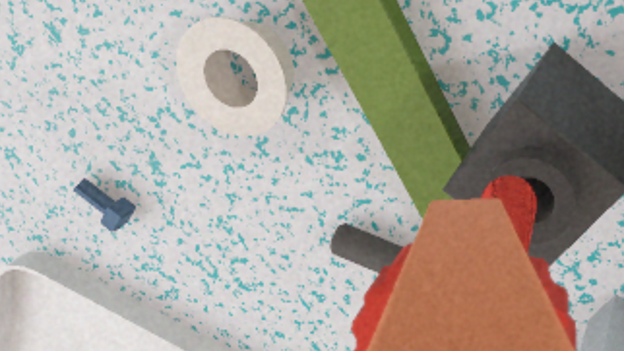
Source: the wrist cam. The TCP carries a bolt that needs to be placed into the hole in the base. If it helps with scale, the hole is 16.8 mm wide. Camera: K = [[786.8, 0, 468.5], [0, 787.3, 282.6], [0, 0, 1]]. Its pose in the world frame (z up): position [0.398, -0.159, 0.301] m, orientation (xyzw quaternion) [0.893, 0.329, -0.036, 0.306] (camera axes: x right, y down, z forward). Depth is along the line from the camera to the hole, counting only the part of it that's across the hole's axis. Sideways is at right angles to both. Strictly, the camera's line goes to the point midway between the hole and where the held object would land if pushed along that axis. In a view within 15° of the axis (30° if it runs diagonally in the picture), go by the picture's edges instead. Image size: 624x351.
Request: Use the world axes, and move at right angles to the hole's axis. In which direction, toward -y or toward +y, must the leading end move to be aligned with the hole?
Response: -y
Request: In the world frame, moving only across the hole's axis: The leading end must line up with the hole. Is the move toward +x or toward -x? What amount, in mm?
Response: 8.6 mm +x
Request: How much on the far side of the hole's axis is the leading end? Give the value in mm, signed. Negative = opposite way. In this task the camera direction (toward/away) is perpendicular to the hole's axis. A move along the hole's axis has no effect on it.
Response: -13.5
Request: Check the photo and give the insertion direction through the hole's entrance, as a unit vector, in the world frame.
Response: [0.00, 0.00, -1.00]
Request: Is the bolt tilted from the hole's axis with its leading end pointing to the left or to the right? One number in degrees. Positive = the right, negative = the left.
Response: -3
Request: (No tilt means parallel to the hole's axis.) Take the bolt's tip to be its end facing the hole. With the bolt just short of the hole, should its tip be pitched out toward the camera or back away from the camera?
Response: Out toward the camera
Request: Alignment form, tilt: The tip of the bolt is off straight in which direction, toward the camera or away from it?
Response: The tip is off straight by 14° away from the camera.
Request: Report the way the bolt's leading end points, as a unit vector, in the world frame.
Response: [0.01, -0.24, -0.97]
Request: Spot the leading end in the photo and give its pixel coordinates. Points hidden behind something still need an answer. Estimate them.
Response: (509, 201)
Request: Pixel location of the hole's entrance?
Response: (528, 202)
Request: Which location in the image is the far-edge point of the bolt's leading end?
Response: (499, 223)
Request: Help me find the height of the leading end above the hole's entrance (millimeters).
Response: 29.0
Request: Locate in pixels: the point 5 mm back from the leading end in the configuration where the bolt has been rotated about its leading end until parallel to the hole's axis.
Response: (505, 209)
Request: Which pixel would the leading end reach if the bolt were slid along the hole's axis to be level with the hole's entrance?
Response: (529, 161)
